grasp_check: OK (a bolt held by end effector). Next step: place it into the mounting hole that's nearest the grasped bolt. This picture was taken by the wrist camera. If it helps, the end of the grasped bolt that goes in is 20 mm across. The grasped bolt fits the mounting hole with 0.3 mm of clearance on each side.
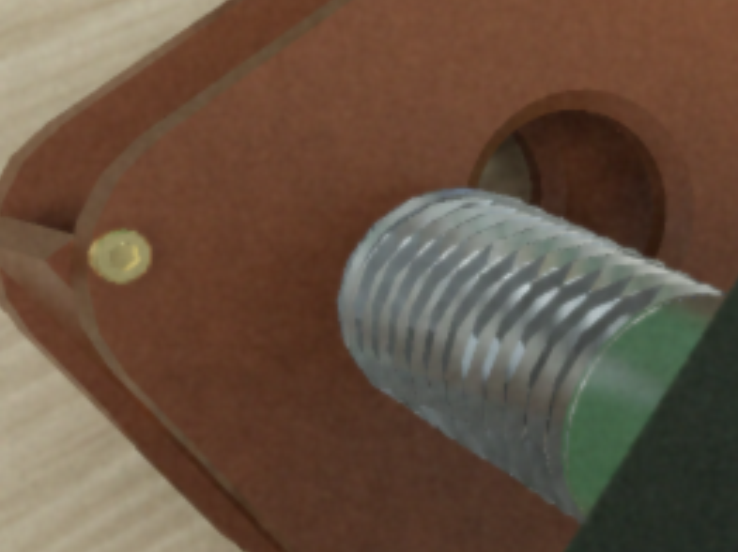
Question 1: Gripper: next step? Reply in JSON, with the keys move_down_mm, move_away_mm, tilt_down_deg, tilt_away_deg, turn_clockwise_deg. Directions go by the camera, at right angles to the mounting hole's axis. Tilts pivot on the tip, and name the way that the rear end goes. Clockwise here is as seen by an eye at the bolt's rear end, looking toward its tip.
{"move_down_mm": -9.2, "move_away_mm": 13.8, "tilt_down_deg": -8, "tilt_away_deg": -1, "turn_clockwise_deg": 0}

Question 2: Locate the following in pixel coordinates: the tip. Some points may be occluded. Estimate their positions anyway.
(447, 292)

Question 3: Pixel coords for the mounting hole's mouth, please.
(584, 216)

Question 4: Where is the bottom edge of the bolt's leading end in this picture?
(417, 390)

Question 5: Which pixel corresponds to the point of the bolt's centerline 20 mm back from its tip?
(559, 353)

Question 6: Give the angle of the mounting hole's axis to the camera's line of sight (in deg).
30

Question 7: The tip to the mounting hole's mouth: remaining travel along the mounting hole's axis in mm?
4.0 mm

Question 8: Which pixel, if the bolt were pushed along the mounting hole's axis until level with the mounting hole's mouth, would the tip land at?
(426, 287)
